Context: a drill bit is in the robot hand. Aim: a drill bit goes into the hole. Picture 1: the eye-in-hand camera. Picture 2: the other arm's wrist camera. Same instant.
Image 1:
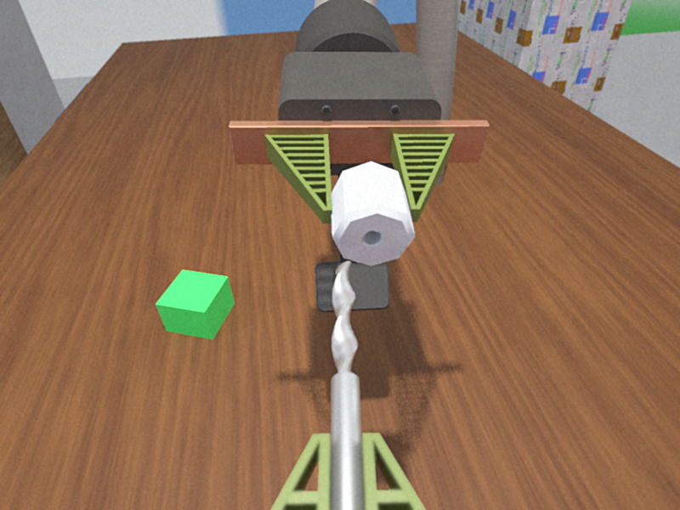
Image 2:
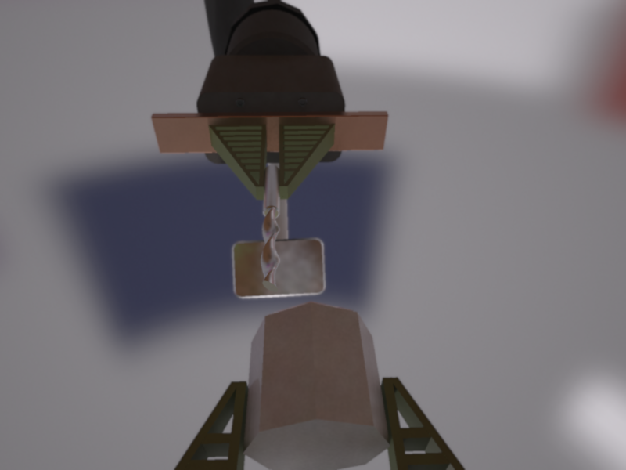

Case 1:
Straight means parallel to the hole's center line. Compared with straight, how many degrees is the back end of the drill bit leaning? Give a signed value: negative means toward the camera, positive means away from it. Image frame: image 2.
+3°

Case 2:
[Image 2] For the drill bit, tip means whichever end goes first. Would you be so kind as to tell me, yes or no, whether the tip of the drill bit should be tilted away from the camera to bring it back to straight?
Yes

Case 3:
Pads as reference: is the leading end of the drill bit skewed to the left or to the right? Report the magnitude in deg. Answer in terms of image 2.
0°

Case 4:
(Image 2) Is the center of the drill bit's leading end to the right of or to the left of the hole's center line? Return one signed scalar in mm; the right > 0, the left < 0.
-12

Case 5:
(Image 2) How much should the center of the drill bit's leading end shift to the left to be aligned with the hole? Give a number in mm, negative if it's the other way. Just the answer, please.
-12

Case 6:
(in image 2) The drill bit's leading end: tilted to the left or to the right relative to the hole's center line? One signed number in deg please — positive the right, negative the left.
1

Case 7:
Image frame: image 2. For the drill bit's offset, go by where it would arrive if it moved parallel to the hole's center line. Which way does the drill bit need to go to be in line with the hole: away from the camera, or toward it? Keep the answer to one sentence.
It needs to go toward the camera.

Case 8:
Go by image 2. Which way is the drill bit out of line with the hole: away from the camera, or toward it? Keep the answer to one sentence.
It is out of line away from the camera.

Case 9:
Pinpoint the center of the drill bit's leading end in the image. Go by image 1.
(343, 267)

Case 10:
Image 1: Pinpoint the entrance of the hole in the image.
(372, 238)

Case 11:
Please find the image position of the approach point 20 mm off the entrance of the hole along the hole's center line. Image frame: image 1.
(376, 276)

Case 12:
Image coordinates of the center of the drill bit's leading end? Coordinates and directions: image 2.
(270, 286)

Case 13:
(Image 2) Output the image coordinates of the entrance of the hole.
(308, 334)

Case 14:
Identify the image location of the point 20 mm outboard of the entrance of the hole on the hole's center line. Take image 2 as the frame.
(306, 279)

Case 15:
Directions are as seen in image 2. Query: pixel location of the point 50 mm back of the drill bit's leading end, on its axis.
(271, 201)

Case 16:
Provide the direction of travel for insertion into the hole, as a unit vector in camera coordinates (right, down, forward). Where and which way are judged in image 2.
[0.04, 0.69, -0.72]

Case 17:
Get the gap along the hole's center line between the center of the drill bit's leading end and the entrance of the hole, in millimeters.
28 mm

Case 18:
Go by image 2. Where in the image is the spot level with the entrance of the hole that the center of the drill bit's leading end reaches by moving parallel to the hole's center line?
(267, 359)

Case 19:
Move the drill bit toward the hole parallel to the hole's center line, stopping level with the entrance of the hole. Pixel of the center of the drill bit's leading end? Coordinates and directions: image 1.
(340, 214)

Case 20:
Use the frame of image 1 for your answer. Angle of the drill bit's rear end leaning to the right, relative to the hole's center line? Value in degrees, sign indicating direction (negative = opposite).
-1
